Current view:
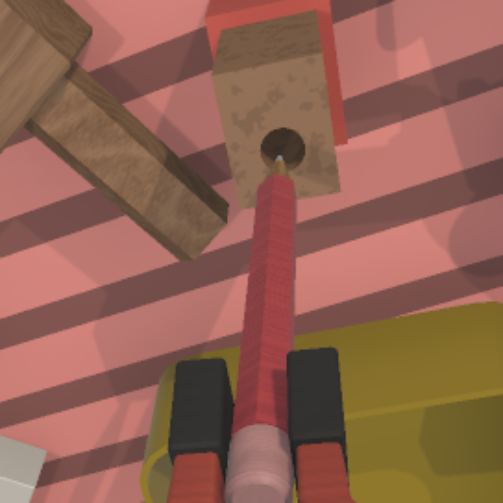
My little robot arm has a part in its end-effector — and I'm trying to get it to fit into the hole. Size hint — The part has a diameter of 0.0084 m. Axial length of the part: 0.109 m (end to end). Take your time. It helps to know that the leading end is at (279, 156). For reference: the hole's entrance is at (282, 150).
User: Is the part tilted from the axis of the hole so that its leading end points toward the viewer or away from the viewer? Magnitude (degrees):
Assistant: toward, 1°

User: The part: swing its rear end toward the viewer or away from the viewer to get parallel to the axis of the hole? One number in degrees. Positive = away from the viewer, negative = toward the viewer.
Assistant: -1

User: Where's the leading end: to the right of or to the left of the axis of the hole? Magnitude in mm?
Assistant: left, 0.7 mm

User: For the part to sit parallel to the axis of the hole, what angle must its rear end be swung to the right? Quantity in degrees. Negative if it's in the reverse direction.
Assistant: +1

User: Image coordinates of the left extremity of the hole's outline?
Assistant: (260, 150)

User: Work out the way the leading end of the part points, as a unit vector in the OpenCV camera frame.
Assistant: [0.07, -0.63, 0.77]

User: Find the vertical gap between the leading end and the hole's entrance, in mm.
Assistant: 3.1 mm

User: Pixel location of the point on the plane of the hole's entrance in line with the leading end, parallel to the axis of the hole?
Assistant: (279, 151)
